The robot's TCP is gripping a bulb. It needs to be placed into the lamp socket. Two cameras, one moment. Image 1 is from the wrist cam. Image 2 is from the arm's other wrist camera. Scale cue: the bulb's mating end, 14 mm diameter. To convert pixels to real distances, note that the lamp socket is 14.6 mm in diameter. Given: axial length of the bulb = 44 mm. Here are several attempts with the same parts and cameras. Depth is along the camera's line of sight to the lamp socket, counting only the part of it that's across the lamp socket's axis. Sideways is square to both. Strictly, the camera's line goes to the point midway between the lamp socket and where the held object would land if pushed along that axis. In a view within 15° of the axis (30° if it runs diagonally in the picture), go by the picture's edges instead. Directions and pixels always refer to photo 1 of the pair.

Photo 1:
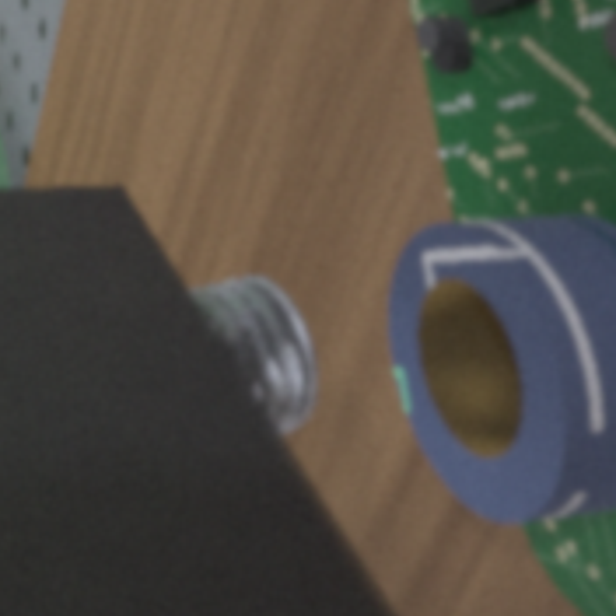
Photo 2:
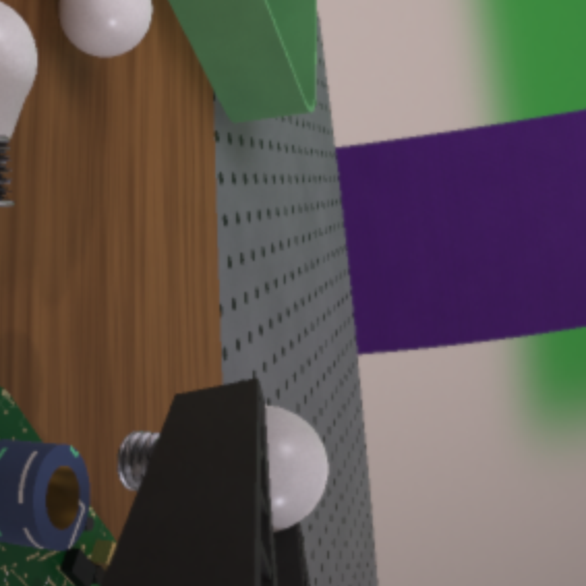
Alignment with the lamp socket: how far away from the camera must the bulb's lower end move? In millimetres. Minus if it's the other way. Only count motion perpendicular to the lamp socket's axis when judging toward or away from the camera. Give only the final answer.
-12.1
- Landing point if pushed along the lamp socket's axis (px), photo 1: (387,339)
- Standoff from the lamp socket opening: 12.4 mm

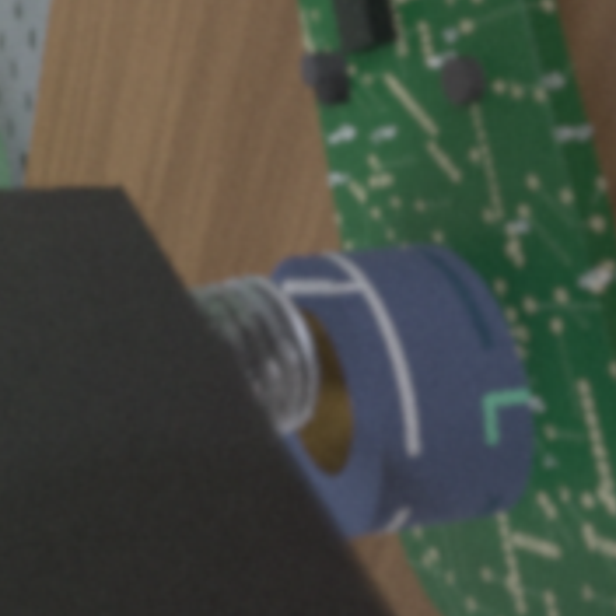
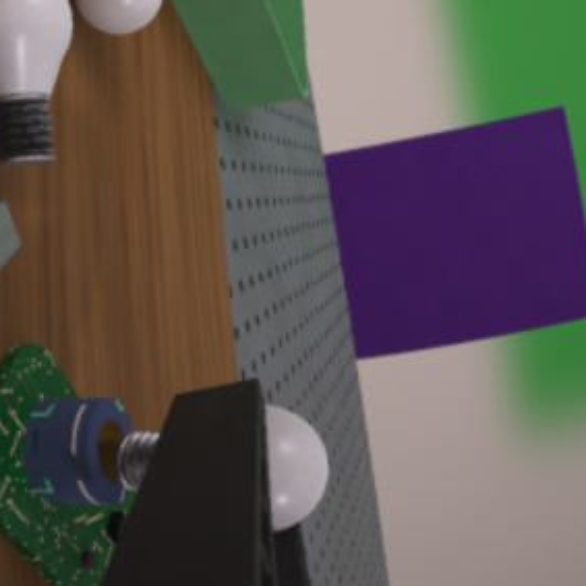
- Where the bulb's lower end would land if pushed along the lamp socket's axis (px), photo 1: (308,345)
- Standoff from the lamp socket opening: 3.5 mm

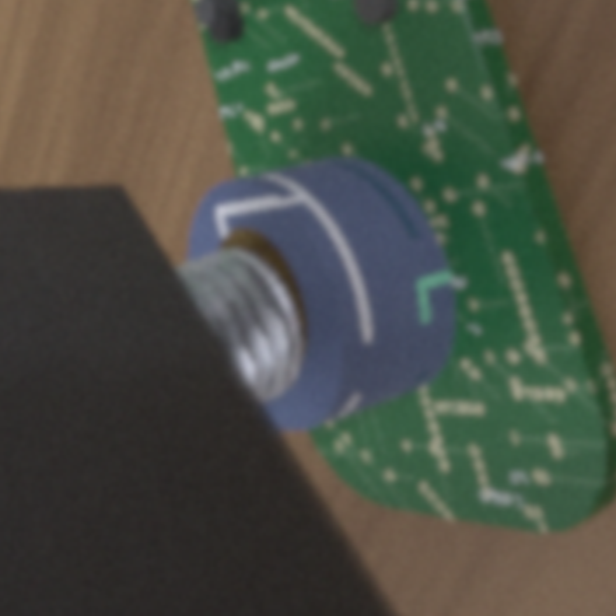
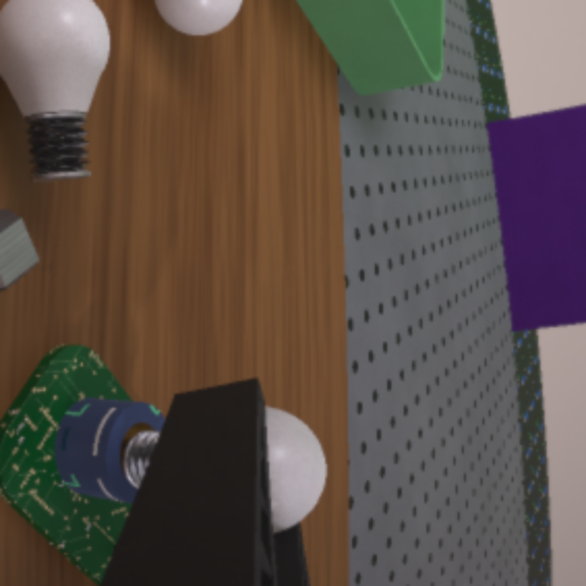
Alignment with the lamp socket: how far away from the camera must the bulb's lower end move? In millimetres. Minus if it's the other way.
2.3
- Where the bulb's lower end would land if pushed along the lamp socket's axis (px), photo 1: (276,311)
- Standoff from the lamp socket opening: 2.7 mm

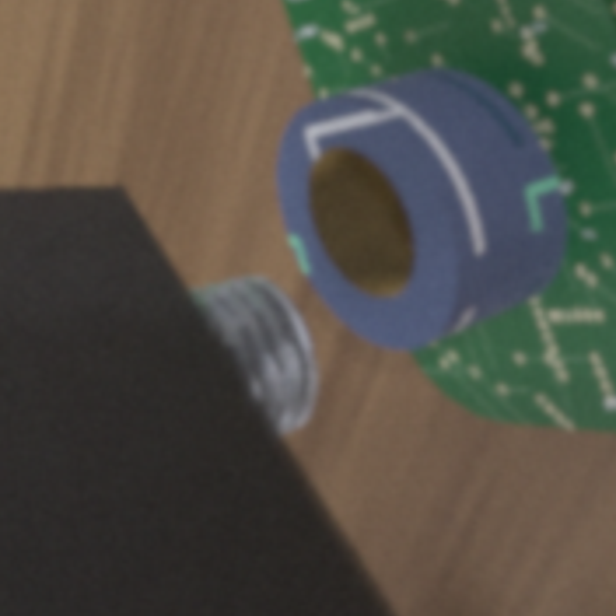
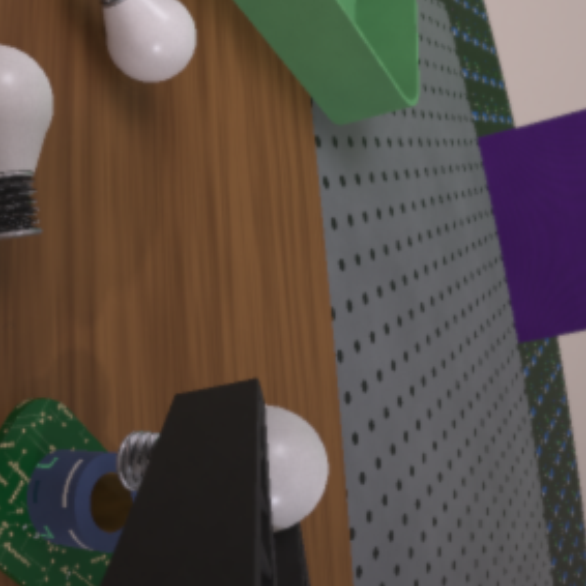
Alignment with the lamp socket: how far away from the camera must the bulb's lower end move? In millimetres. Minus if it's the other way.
-7.7
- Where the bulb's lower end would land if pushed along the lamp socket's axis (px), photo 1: (349,318)
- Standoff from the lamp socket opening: 9.7 mm

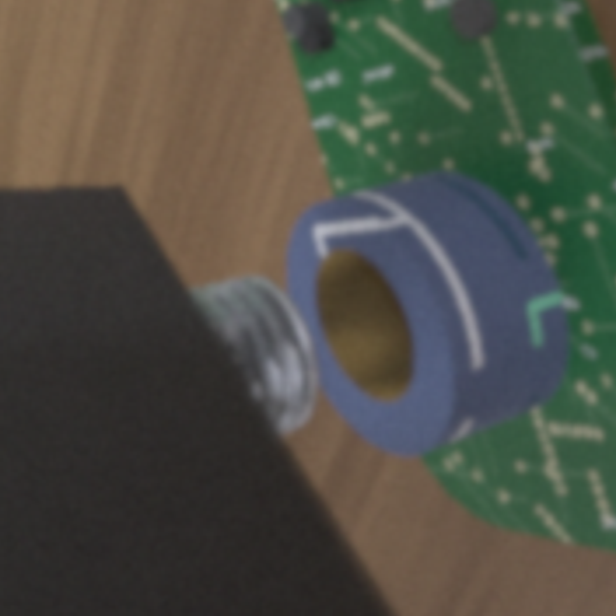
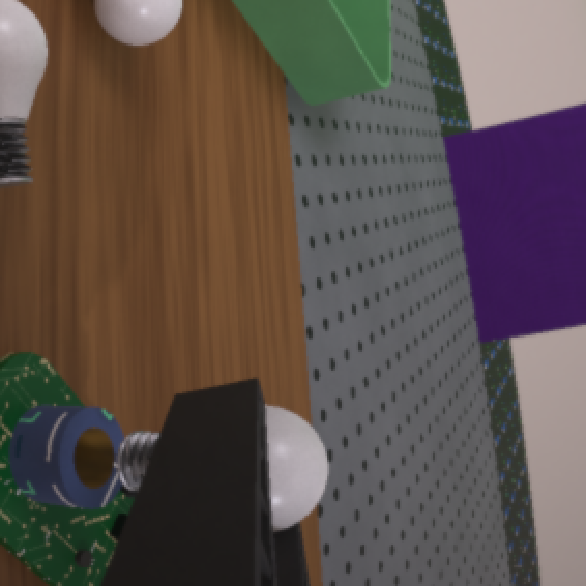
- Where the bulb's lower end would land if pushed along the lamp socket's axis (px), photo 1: (361,321)
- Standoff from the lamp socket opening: 10.8 mm
